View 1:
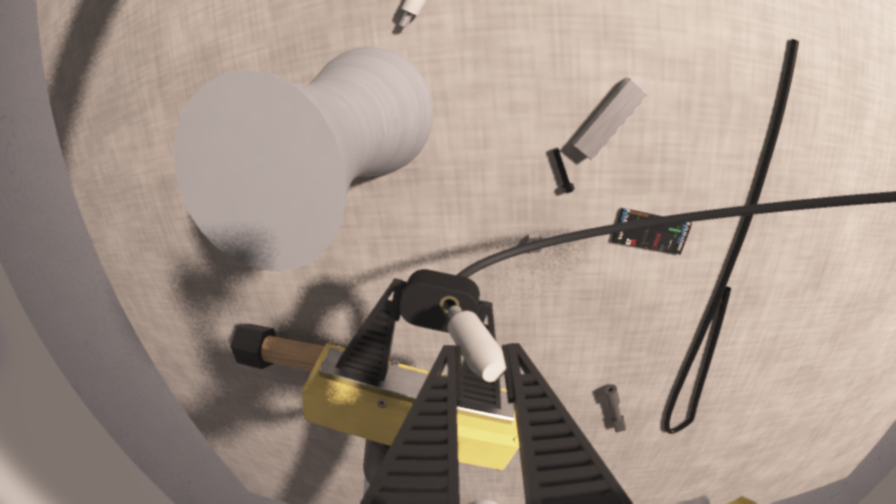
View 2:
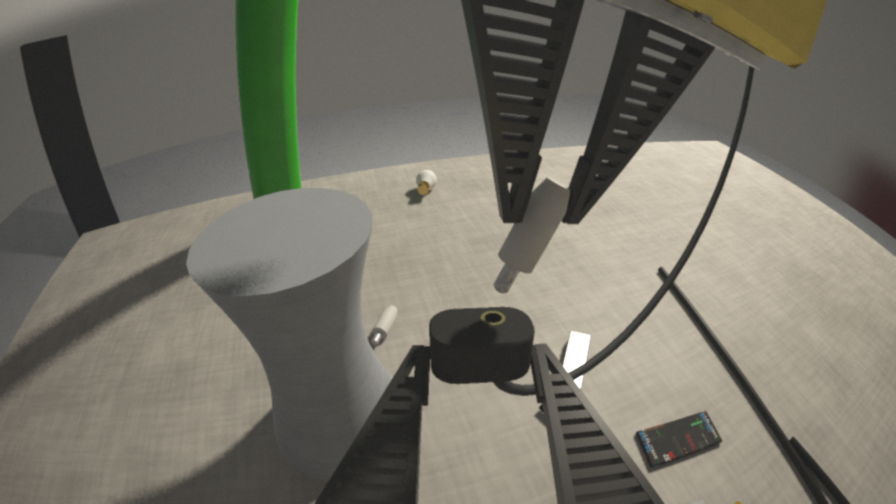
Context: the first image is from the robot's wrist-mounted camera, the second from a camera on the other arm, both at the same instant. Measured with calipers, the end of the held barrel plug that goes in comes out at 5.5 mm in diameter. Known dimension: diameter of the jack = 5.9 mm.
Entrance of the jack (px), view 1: [449, 304]
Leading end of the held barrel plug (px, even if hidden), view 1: [453, 310]
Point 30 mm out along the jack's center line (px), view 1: [441, 343]
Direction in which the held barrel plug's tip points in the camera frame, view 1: [-0.32, -0.39, 0.86]
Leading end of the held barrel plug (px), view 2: [499, 290]
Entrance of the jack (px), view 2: [493, 317]
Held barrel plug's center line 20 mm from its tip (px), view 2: [528, 238]
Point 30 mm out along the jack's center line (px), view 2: [497, 235]
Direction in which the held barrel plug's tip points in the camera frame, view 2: [-0.41, 0.83, 0.37]
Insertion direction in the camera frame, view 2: [0.01, 0.90, 0.44]
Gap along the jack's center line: 9.2 mm
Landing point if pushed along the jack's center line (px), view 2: [497, 313]
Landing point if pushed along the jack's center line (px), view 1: [455, 300]
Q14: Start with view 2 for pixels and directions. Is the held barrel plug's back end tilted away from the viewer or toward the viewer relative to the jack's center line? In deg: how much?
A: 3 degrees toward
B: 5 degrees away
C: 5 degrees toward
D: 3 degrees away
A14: B
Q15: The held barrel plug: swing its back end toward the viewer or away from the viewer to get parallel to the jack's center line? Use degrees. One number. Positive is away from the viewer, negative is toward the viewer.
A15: -5
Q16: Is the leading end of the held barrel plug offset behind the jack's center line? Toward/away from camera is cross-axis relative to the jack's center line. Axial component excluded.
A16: Yes
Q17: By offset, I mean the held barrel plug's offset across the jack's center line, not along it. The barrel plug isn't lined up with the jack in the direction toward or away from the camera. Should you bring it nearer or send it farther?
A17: Nearer
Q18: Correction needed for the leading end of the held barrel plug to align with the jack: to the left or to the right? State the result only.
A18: Left
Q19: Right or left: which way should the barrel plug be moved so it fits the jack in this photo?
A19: left
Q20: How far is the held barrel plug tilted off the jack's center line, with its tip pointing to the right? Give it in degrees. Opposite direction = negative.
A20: -24
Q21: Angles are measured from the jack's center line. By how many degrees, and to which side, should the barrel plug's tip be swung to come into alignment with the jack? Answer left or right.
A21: 24 degrees, right
